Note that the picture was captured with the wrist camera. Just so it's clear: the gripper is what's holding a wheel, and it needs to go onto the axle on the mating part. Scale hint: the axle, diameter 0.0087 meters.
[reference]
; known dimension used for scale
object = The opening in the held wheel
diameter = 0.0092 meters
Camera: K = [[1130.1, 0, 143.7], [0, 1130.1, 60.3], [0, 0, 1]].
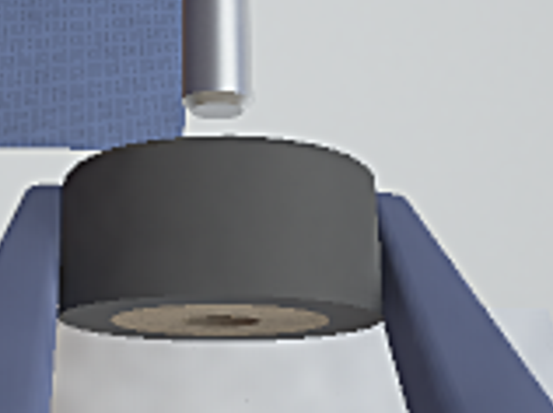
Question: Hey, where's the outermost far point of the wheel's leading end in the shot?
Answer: (218, 214)
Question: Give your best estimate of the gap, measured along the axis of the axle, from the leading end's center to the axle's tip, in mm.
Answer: 8.4 mm
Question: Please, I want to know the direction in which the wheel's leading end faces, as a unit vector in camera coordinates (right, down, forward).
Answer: [0.01, -0.93, 0.36]
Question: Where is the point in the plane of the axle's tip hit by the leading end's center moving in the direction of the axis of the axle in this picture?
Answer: (217, 111)
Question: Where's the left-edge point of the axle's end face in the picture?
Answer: (190, 111)
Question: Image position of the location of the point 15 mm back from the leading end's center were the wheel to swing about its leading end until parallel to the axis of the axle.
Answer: (219, 307)
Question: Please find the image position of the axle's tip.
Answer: (217, 111)
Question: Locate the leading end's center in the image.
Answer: (217, 178)
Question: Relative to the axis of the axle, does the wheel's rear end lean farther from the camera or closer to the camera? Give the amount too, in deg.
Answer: 0°
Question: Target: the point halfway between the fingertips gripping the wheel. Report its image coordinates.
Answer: (214, 211)
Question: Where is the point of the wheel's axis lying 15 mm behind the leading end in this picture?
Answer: (219, 307)
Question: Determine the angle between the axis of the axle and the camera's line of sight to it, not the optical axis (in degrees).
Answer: 72°
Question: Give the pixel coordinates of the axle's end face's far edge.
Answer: (217, 119)
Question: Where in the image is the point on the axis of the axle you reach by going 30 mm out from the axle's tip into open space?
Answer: (219, 368)
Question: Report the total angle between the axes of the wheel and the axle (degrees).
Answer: 0°
